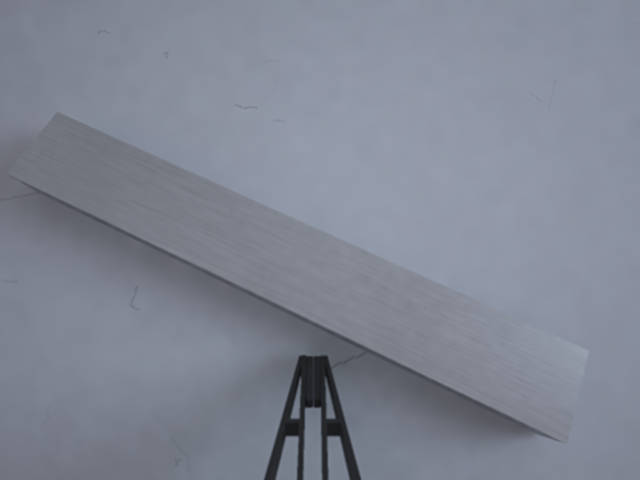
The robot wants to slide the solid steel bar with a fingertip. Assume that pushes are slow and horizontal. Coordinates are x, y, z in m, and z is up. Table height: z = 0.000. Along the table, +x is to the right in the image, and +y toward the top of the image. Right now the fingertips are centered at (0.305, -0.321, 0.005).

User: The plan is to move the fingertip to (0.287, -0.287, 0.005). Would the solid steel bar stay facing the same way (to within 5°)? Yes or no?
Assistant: Yes

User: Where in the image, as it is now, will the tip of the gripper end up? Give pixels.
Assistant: (265, 267)
